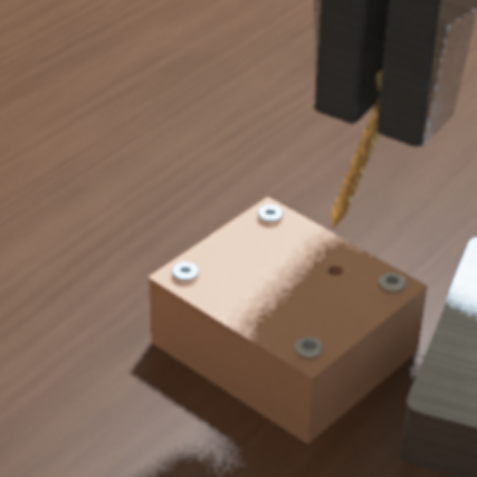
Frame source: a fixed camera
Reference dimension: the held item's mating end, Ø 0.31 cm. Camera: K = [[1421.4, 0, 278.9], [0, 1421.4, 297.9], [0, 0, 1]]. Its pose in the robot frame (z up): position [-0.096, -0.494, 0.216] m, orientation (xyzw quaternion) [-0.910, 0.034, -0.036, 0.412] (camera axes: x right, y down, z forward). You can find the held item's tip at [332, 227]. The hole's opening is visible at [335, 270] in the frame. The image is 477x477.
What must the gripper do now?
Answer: Swing the held item's upper end 13 degrees left and 5 degrees farther from the camera, pivoting on its bottom. Move the held item 1.3 mm right and 0.5 mm farther from the camera. Then guide it straight in.

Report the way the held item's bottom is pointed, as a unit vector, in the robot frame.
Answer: [-0.21, 0.12, -0.97]

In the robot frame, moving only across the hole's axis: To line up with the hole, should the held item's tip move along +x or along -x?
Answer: +x

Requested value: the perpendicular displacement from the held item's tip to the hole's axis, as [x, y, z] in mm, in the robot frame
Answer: [1.4, 0.3, 0.0]

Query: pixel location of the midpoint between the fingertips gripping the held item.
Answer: [384, 110]

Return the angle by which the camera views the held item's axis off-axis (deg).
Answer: 49

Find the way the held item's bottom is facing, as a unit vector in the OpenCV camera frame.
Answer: [-0.26, 0.66, 0.71]

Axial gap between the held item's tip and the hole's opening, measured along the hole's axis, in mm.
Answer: 12.0 mm

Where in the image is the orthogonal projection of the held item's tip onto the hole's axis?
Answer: [339, 226]

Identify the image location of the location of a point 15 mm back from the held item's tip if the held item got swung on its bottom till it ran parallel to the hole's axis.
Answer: [337, 169]
